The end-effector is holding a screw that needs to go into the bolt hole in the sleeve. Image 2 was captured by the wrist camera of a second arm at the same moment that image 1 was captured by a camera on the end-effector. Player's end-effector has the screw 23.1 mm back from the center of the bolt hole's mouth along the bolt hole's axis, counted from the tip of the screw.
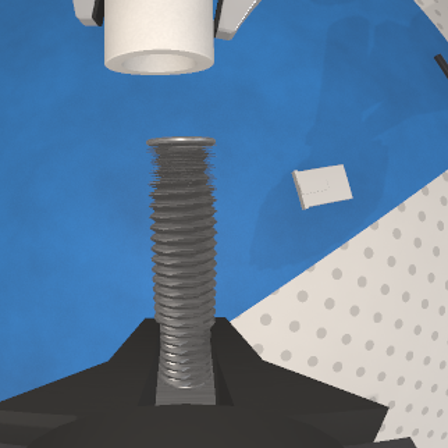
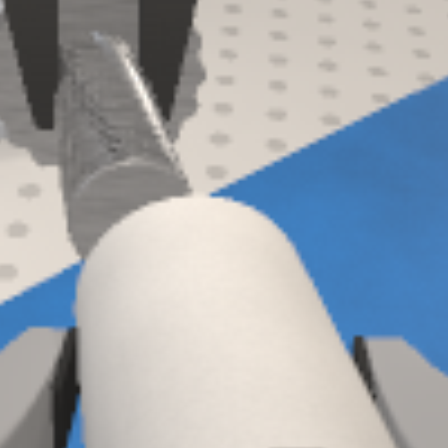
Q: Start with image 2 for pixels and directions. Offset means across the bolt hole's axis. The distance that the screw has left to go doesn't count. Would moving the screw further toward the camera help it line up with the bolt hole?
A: No
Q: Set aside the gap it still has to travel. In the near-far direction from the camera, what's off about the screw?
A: It's too near the camera.
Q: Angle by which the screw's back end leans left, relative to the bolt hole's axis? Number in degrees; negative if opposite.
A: 1
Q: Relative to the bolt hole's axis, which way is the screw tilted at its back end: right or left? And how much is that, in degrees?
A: Left, 1°
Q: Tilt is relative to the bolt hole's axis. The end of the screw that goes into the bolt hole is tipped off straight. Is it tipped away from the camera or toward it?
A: away
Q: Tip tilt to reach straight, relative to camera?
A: 2° toward the camera.
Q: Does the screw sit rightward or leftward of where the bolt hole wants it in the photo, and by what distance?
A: Leftward, 5 mm
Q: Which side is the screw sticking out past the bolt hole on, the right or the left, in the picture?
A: left
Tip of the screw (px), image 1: [181, 138]
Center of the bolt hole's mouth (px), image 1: [159, 64]
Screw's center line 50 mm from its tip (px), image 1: [184, 302]
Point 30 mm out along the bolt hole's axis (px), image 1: [160, 162]
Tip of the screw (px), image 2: [132, 221]
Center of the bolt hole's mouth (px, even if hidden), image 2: [191, 303]
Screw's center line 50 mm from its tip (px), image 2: [105, 114]
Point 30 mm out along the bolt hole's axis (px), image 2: [166, 216]
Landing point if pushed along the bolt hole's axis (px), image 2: [146, 290]
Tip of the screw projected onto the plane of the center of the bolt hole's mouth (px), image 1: [180, 61]
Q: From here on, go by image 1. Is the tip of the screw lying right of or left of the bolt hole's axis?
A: Right
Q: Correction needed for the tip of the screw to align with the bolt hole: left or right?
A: Left
